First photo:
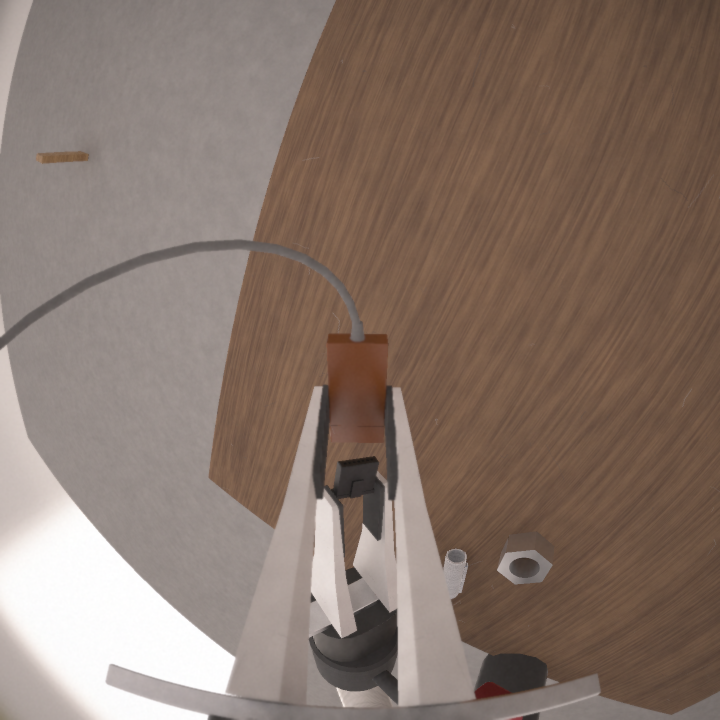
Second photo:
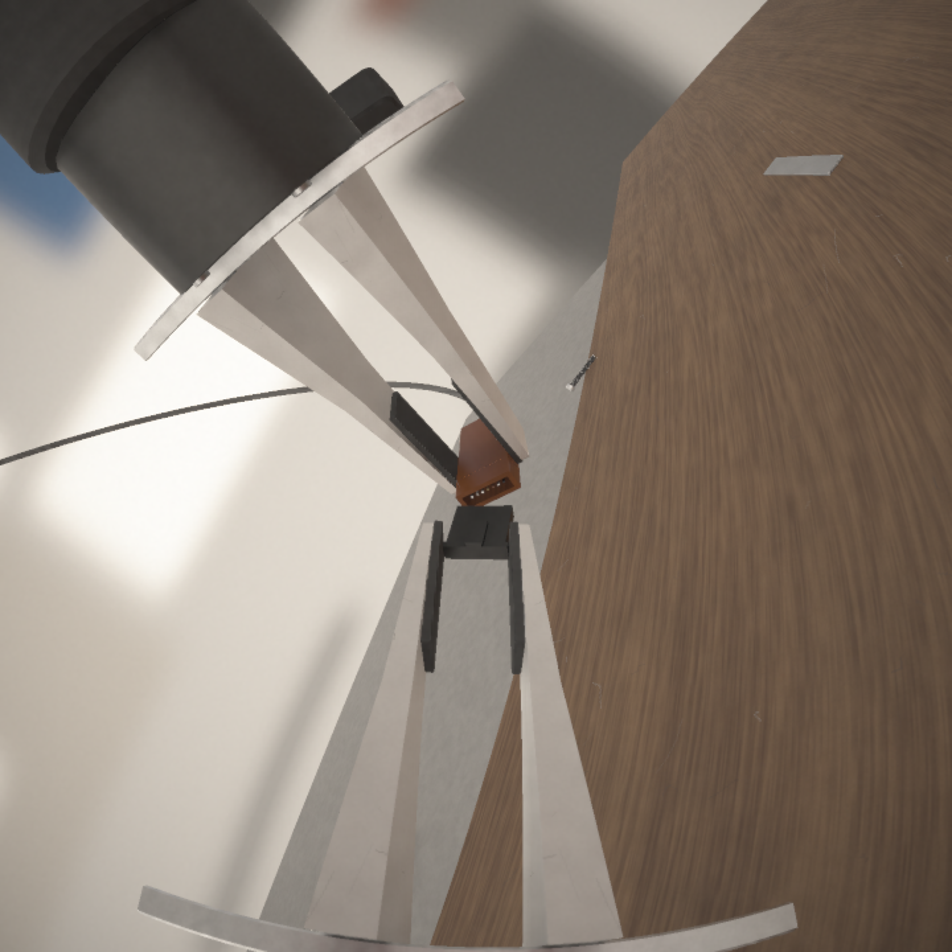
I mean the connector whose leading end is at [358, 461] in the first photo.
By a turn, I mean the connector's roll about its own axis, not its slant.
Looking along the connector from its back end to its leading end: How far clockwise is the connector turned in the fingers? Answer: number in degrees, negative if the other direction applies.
-10
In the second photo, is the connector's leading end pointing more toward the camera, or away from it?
Away
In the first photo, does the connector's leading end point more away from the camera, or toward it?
Toward
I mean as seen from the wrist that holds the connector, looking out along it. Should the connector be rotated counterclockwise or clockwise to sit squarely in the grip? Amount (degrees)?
Clockwise, 10 degrees
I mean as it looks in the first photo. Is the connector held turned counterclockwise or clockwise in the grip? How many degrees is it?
Clockwise, 10 degrees
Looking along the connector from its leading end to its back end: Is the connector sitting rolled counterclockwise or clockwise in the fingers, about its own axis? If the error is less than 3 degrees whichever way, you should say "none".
Clockwise
